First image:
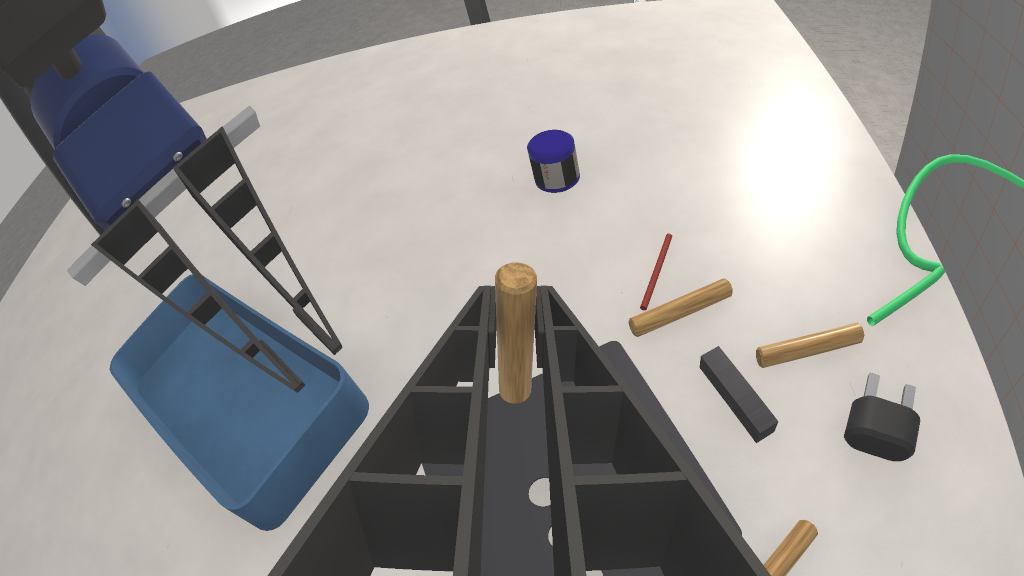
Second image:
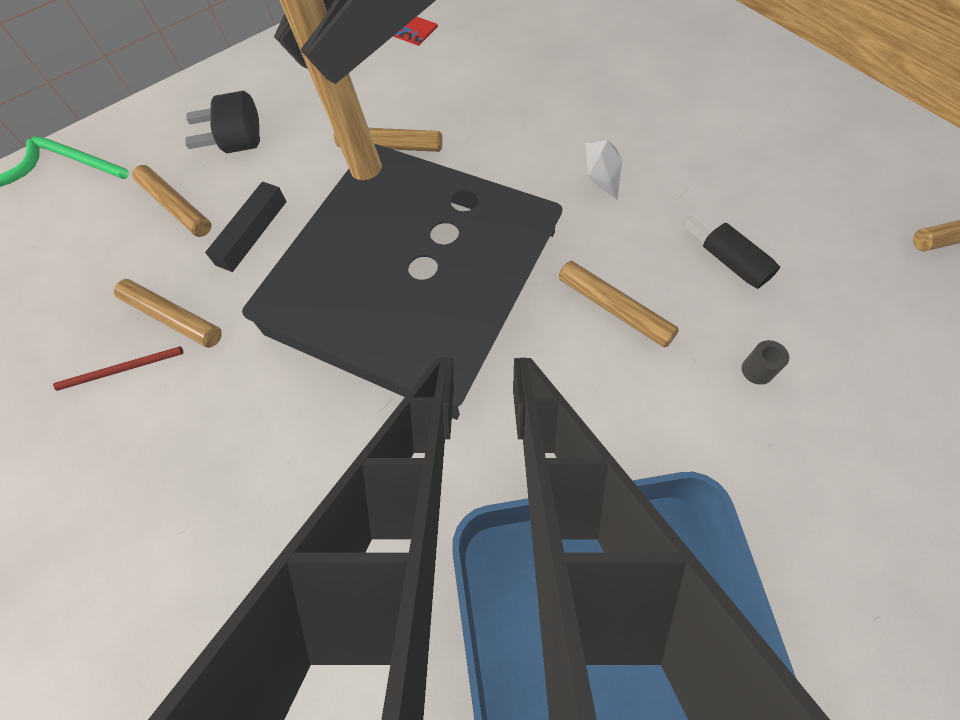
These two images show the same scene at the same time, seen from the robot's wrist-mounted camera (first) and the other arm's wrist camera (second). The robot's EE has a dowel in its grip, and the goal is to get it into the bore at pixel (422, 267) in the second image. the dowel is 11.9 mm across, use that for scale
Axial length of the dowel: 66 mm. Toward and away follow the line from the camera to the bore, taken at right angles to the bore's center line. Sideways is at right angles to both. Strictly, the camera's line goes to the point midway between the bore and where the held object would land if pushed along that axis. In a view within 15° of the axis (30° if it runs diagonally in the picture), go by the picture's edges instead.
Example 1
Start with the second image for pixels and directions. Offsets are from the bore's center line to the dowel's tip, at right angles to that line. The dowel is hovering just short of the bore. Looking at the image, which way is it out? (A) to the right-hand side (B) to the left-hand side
B
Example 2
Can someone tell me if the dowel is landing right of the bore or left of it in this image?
It's landing left of it.
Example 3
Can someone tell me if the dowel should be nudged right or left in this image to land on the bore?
It should be nudged right.
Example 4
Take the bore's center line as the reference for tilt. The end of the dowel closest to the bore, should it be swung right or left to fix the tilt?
It should be swung left.
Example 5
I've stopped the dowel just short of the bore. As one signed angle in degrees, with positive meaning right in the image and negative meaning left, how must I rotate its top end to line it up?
4°
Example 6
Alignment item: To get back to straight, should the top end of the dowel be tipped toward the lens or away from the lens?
The top end should be tipped 11° toward the lens.
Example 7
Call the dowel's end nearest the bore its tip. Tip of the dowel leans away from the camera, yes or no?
No
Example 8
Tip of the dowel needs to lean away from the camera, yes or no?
Yes
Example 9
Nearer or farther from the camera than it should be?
nearer
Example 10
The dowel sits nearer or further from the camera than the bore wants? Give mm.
Nearer, 4.8 mm.
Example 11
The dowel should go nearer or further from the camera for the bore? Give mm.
Further, 4.8 mm.
